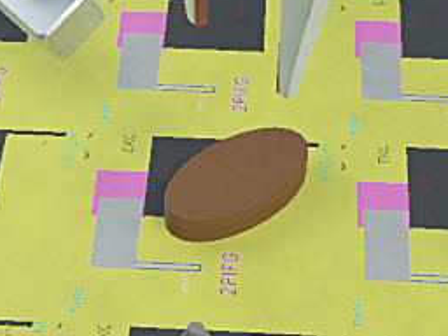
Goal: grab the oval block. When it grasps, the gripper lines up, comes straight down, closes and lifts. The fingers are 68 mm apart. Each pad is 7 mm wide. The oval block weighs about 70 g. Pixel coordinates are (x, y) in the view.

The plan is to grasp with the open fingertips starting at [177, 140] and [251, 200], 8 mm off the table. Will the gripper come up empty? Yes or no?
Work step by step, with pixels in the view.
Way in: a finger hits the oval block at [248, 191].
Answer: Yes
